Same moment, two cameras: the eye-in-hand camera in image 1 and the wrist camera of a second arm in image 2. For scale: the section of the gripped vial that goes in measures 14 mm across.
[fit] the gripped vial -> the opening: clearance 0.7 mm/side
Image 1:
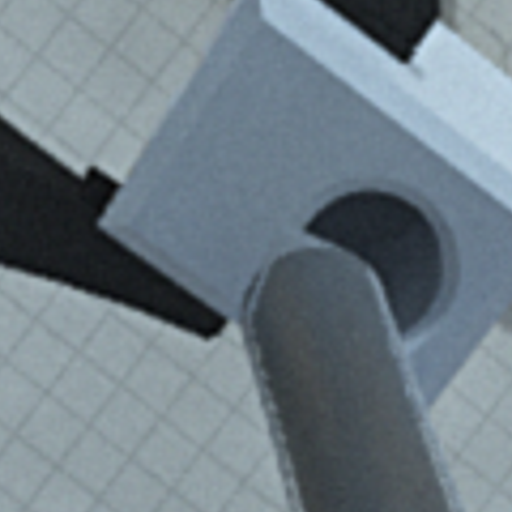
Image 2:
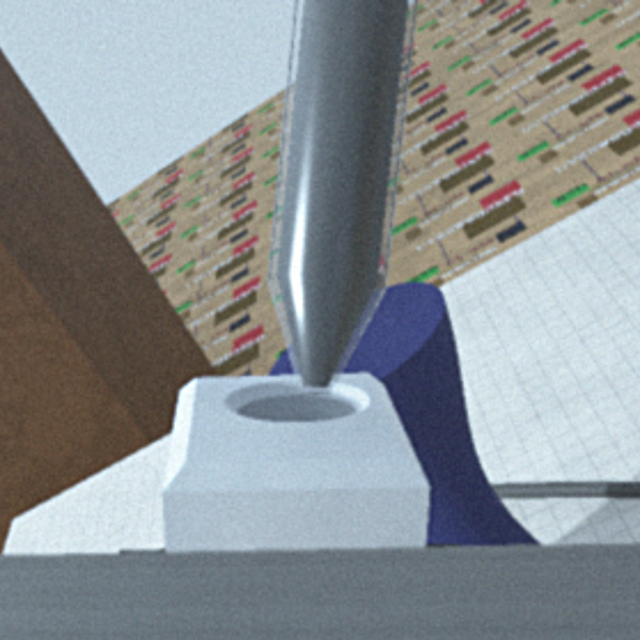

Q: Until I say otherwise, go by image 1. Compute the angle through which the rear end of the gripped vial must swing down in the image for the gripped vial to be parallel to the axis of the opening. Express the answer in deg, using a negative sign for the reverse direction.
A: -17

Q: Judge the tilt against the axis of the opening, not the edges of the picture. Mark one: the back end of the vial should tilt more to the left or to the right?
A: left

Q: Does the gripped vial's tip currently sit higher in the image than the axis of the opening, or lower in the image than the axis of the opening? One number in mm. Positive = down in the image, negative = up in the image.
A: -3

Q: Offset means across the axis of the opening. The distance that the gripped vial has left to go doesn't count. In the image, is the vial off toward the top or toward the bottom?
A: Top

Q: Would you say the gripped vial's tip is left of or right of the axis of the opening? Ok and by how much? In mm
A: left, 8 mm

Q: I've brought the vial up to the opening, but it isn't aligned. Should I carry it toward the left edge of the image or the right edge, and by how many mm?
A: The right edge, 8 mm
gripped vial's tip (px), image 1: [289, 244]
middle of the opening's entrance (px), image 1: [368, 271]
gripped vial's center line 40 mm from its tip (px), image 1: [368, 486]
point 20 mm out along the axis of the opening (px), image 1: [366, 325]
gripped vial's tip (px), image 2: [314, 393]
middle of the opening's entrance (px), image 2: [296, 399]
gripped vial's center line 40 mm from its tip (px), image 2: [351, 42]
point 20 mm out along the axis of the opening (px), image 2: [297, 238]
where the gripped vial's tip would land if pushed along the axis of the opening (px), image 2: [314, 419]
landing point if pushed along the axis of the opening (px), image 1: [291, 237]
